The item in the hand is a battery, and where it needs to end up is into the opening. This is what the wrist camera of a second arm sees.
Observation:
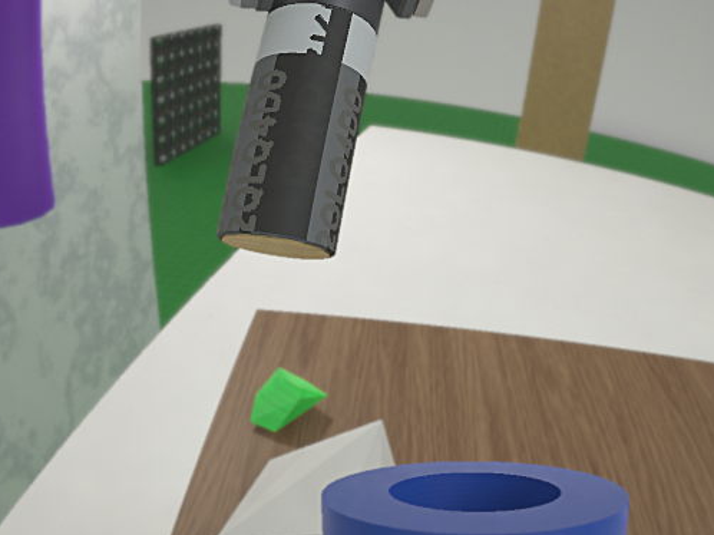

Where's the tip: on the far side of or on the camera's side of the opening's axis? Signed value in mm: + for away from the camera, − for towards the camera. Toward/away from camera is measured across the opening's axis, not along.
16
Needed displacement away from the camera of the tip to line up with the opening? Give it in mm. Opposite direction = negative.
-16
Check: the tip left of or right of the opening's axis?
left
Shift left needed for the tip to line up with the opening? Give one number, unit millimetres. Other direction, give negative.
-21
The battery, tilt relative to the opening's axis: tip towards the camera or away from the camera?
towards
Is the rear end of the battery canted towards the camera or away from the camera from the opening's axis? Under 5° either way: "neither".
neither
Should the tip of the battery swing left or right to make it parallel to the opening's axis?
right
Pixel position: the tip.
(275, 248)
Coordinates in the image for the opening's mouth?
(475, 489)
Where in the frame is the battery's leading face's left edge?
(217, 240)
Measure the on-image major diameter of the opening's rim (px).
172
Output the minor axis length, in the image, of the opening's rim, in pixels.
40
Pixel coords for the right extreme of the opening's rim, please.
(557, 487)
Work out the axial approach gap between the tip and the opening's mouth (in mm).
26
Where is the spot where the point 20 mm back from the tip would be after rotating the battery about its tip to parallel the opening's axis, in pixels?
(277, 91)
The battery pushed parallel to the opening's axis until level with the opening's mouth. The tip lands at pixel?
(280, 462)
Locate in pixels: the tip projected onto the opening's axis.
(474, 221)
